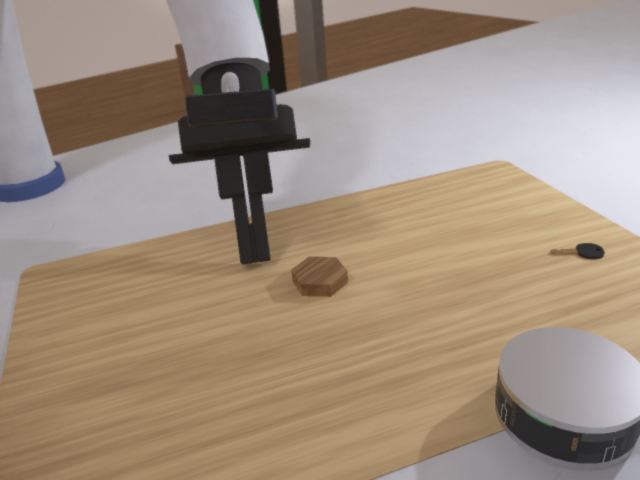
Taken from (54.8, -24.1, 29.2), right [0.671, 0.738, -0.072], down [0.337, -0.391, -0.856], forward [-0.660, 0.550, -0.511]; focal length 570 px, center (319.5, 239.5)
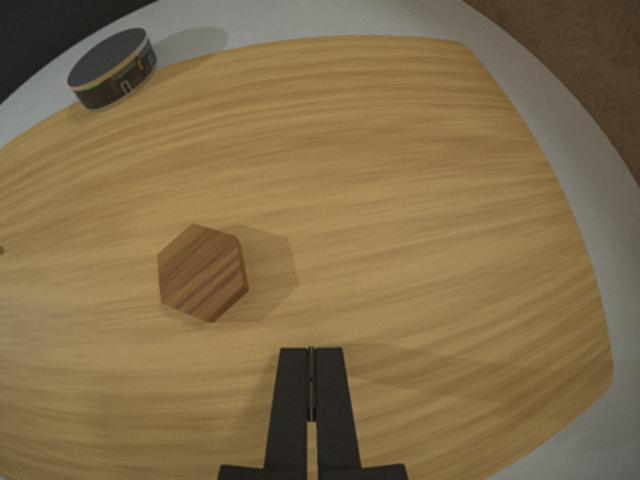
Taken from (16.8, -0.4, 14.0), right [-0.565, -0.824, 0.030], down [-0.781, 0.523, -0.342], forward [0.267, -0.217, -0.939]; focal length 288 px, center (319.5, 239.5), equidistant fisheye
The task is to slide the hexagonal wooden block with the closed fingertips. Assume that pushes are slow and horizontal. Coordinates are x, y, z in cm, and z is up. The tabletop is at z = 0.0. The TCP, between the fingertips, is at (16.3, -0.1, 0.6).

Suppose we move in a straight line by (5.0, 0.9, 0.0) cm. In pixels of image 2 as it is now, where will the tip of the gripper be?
(239, 276)

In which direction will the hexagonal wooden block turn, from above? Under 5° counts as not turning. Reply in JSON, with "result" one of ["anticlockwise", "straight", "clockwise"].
{"result": "anticlockwise"}
